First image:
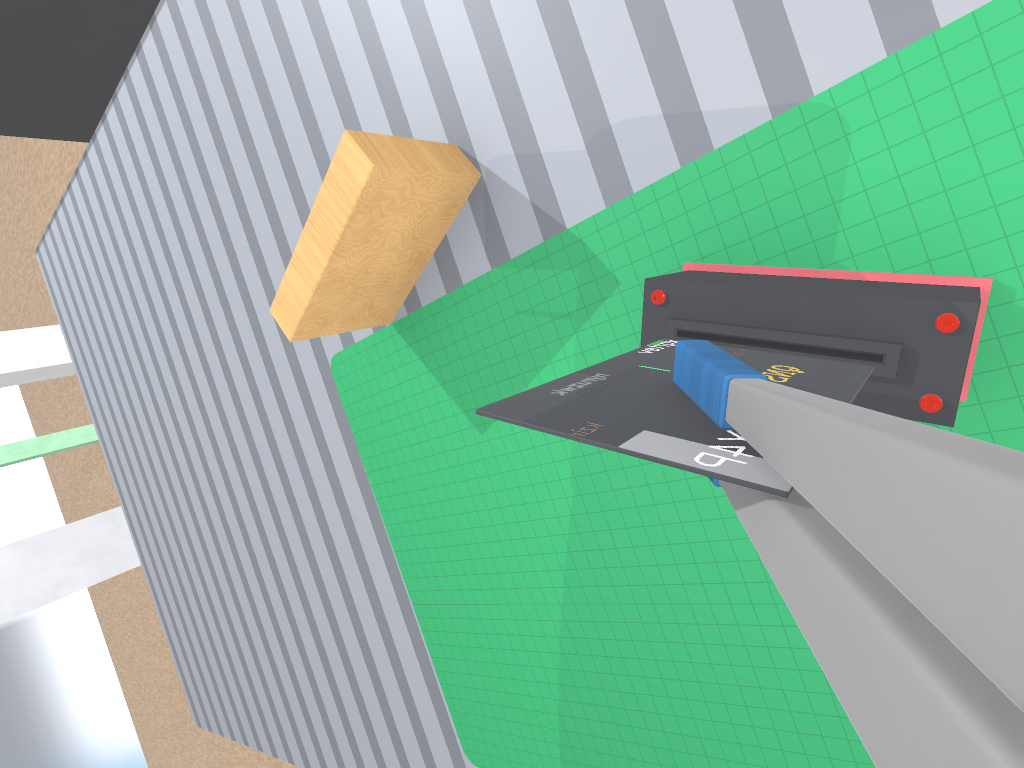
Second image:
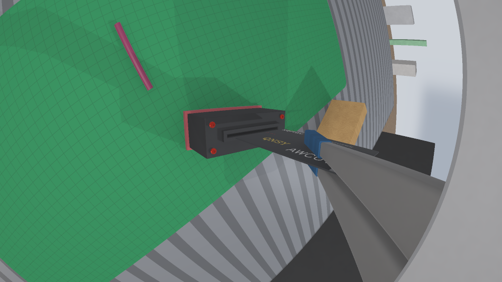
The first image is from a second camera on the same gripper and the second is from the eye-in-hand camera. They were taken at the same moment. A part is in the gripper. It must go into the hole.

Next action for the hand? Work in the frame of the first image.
It's lined up and straight, so slide it straight in.
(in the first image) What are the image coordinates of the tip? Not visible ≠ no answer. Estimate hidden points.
x=758, y=352
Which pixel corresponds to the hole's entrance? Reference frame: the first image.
x=769, y=345
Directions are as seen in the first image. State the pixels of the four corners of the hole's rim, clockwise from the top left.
x=677, y=330, x=881, y=355, x=880, y=363, x=677, y=337
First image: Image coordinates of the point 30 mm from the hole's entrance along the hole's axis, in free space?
x=735, y=366
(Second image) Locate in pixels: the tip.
x=263, y=133
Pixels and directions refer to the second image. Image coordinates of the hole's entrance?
x=255, y=131
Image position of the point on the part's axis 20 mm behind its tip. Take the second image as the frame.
x=281, y=138
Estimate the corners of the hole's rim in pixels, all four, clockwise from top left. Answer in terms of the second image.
x=228, y=134, x=277, y=126, x=277, y=129, x=228, y=137
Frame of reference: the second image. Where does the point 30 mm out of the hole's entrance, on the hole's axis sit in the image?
x=281, y=138
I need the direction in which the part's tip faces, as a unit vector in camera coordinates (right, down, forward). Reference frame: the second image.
[-0.62, -0.21, 0.76]
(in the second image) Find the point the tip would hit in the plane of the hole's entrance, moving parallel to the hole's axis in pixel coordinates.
x=255, y=131
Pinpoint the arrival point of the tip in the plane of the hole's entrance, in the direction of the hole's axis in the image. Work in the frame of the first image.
x=768, y=346
